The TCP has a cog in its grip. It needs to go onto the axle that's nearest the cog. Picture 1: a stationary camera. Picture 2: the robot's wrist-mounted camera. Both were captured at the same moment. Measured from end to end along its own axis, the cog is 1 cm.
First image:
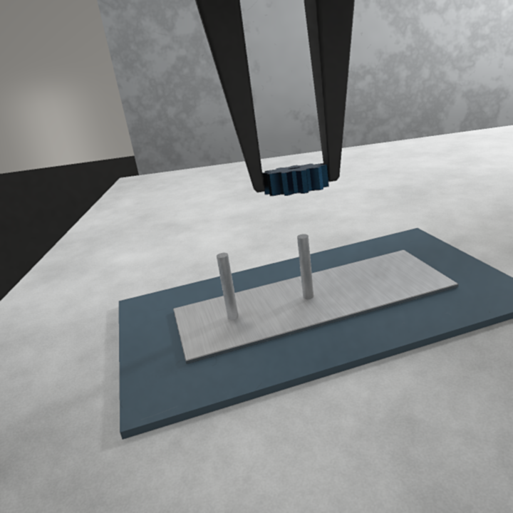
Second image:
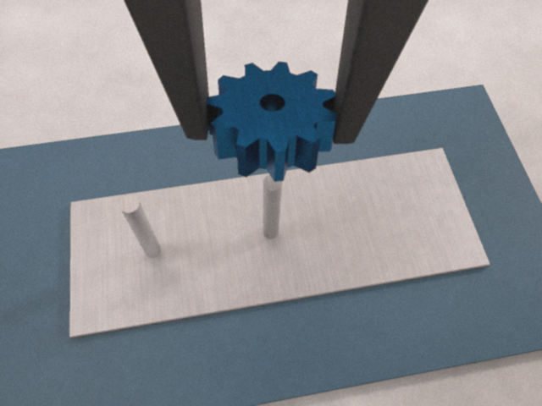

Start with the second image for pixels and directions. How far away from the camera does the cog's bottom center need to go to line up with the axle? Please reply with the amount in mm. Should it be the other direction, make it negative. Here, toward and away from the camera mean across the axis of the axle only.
0
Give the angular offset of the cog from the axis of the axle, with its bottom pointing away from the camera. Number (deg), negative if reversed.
-9
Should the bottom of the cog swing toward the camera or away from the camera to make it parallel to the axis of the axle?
Away
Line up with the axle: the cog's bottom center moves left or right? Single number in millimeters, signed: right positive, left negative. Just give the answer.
1
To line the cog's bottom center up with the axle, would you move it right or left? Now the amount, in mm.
Right, 1 mm
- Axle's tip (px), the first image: (302, 236)
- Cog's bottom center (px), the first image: (296, 189)
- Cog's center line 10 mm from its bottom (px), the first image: (294, 168)
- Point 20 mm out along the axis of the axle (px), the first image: (299, 197)
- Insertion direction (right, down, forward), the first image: [0.12, 0.91, 0.41]
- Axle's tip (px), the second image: (272, 182)
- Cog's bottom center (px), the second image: (271, 133)
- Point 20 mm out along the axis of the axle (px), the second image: (274, 143)
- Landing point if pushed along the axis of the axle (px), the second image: (270, 182)
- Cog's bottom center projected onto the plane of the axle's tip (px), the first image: (301, 236)
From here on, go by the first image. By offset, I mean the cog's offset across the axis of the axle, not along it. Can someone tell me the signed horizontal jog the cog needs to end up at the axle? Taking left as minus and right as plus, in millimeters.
+1 mm
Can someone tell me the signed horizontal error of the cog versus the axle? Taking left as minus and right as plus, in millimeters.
-1 mm
